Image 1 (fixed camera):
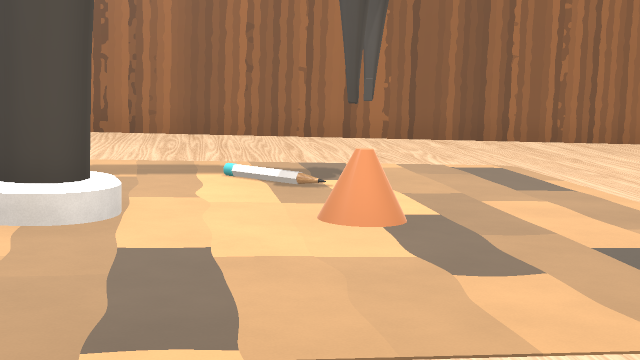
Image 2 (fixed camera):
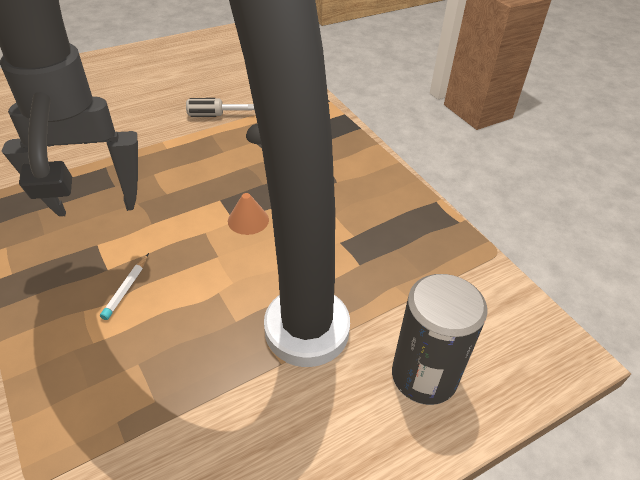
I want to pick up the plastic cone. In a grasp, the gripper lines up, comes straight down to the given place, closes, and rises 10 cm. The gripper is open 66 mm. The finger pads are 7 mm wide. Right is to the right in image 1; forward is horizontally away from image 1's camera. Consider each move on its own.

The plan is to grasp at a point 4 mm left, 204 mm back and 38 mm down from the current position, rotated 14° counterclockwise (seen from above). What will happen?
A finger hits the plastic cone on the way in.

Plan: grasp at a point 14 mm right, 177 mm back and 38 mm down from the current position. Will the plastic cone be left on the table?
Yes

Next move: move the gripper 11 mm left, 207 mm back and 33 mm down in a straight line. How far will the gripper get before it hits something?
About 196 mm

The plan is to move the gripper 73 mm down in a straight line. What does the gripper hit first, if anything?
The table
